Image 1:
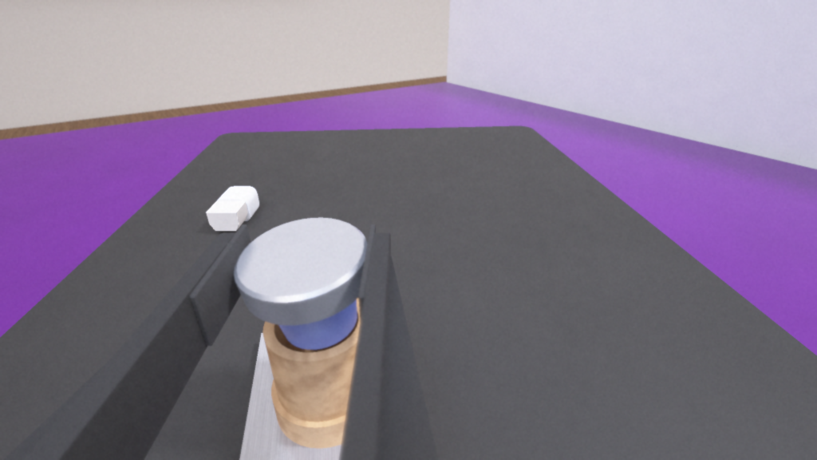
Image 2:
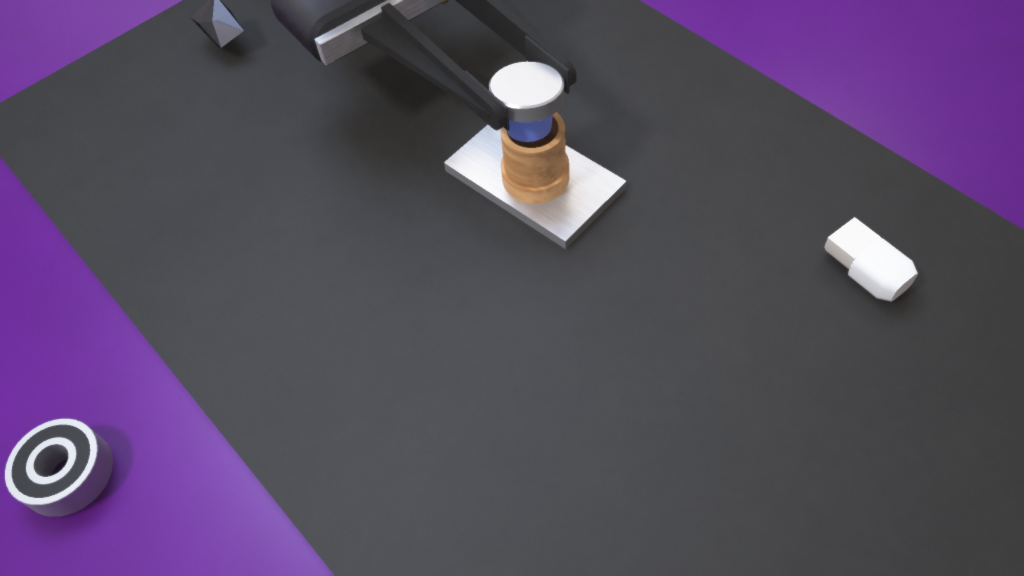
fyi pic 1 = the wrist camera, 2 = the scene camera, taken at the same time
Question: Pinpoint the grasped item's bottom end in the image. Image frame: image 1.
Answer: (320, 319)
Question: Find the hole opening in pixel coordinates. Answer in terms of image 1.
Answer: (317, 321)
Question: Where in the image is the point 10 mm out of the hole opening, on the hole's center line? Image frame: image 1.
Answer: (313, 297)
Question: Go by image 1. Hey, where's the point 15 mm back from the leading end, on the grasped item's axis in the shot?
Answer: (311, 286)
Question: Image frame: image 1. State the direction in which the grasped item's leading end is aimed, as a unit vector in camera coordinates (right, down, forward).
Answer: [0.07, 0.82, 0.57]
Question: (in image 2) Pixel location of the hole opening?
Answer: (532, 128)
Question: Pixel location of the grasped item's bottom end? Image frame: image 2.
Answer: (528, 127)
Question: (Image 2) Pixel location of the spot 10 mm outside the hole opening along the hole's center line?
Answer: (531, 115)
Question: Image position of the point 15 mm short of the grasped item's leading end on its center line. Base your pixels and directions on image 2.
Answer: (527, 104)
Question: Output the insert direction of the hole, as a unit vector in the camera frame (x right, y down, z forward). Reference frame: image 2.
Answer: [0.06, 0.55, 0.83]
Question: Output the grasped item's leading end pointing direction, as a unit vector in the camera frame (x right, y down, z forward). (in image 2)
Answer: [0.06, 0.64, 0.76]
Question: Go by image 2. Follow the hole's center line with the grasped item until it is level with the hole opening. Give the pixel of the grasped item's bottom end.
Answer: (528, 129)
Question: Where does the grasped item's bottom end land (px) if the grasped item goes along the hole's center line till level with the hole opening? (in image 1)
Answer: (321, 323)
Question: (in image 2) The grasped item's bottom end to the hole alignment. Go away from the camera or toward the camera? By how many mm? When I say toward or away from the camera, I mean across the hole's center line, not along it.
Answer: 0.1 mm away
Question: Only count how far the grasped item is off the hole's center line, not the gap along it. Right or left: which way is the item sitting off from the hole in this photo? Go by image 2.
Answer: left
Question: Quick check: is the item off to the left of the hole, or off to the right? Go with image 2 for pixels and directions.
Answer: It's off to the left.
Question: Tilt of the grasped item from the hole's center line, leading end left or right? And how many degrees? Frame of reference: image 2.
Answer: 0 degrees
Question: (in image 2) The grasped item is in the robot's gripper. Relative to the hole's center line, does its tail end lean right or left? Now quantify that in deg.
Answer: 0 degrees
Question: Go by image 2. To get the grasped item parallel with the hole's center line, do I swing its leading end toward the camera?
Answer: No
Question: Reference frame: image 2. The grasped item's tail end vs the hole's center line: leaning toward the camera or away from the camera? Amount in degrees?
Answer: 7 degrees away
